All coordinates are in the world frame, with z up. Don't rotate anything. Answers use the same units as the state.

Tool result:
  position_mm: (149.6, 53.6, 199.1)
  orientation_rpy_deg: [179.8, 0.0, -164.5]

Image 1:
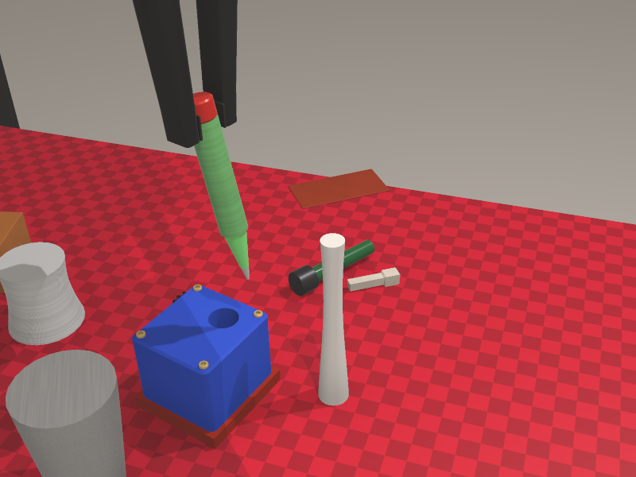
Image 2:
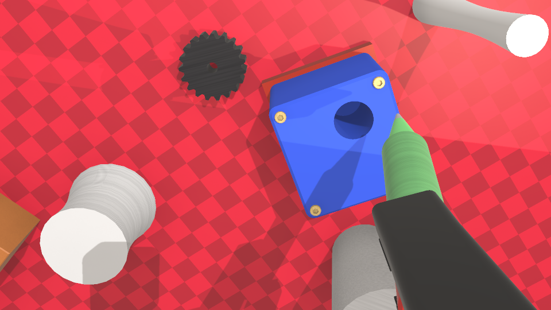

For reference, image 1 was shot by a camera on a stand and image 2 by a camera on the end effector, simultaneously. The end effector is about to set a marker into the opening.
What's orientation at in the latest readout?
[179.8, 0.0, -164.5]

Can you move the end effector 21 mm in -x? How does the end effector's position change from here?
(-21.0, 0.0, 0.0)
